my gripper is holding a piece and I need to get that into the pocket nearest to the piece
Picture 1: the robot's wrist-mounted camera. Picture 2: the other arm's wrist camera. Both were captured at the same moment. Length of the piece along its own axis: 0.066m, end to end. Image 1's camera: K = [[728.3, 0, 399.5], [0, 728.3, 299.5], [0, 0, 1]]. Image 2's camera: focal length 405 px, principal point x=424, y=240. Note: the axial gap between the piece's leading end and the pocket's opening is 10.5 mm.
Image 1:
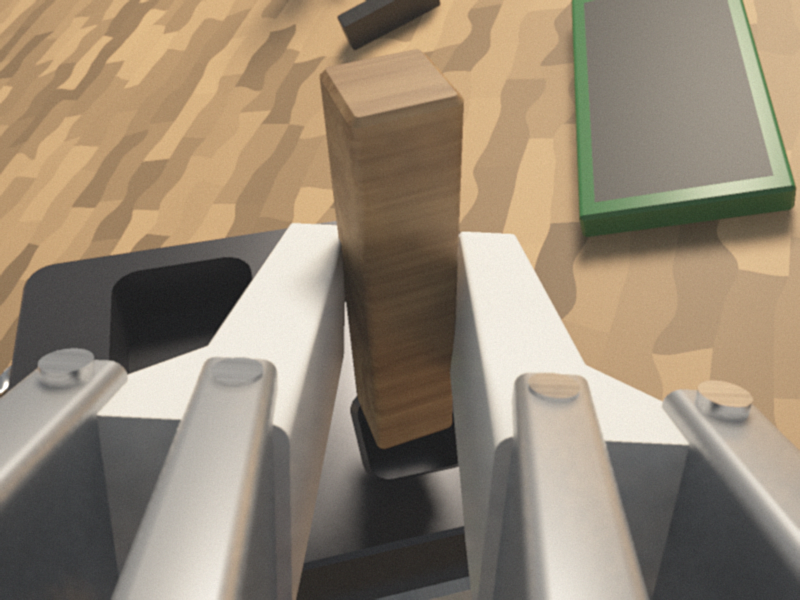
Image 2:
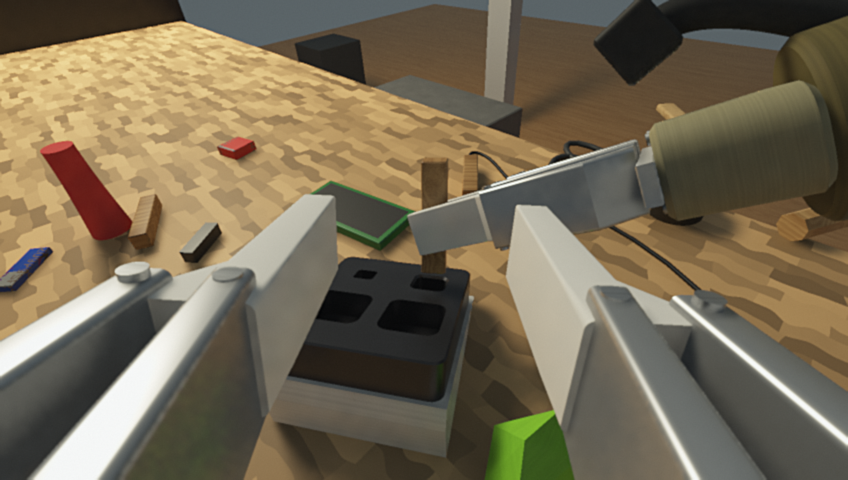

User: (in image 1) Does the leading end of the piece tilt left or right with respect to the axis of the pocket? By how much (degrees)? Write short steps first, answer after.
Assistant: Leading end at x=403, y=410
50 mm back along its center line: x=394, y=191
If it were straight, that would be at x=407, y=194
The difference has a component of 13.1 px left
At about 7.38 px/mm, that's 13.1 / 7.38 = 1.8 mm
Its tail end leans asin(1.8 / 50) = 2° that way, so its leading end points right
So: 2° right
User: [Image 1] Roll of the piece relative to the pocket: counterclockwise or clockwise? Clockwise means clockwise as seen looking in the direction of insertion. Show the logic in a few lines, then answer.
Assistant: Across its leading end, its midline runs from x=371, y=420 to x=434, y=400
Matched to the pocket, that would run from x=370, y=417 to x=436, y=403
So it's rolled about 7° counterclockwise
So: Counterclockwise
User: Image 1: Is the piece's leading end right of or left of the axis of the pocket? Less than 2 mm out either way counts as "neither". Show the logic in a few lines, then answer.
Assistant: Leading end at x=403, y=410, pocket at x=410, y=426
Gap along the axis ≈ 10.5 mm
Pushed straight in, it lands at x=402, y=441
Its miss has a component of 7.1 px left
Scale that way ≈ 5.08 px/mm
Offset = 7.1 / 5.08 = 1.4 mm
So: neither
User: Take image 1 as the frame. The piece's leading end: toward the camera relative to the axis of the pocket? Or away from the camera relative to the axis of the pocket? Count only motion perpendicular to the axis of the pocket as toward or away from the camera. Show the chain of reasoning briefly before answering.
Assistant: Image 1: leading end at x=403, y=410, pocket at x=410, y=426
Image 2: leading end at x=434, y=269, pocket at x=429, y=282
Let g be the gap along the axis, d the offset away from image 1's camera, and s the offset to the right in image 1
s ≈ -1.4 mm
In image 1 it looks 3.0 mm out along the axis: 0.56 g + 0.83 d + 0.01 s = 3.0
In image 2 it looks 8.3 mm out along the axis: 0.9 g + 0.19 d + 0.39 s = 8.3
Solving: g = 10.6 mm, d = -3.5 mm
So: Toward
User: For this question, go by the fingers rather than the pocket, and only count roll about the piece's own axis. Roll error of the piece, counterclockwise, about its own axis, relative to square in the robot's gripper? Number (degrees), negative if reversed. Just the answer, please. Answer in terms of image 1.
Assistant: 23
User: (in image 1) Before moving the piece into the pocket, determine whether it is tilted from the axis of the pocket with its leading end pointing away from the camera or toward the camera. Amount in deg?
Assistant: 1° toward
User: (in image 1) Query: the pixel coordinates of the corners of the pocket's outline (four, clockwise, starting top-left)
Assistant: x=353, y=397, x=443, y=380, x=470, y=457, x=373, y=478
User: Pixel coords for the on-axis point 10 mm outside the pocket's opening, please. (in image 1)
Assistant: x=411, y=396
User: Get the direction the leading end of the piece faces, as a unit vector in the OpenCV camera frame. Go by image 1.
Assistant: [0.03, 0.70, 0.71]
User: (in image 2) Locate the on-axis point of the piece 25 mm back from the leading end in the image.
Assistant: x=434, y=230
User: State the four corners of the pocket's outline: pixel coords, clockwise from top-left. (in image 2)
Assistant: x=418, y=274, x=447, y=278, x=441, y=291, x=410, y=287
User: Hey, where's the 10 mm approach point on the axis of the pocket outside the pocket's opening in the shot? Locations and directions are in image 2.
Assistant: x=430, y=267
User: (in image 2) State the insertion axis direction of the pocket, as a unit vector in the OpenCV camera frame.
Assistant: [-0.03, 0.94, 0.34]
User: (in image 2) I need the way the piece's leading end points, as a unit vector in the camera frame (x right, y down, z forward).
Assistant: [0.00, 0.93, 0.36]
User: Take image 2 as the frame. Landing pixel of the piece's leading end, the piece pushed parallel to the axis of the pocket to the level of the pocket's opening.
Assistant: x=433, y=284
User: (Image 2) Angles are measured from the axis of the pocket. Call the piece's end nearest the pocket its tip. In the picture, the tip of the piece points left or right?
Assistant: right
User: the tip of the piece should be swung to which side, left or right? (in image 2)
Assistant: left
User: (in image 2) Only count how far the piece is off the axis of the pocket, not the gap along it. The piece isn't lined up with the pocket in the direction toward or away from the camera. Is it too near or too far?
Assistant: Too near
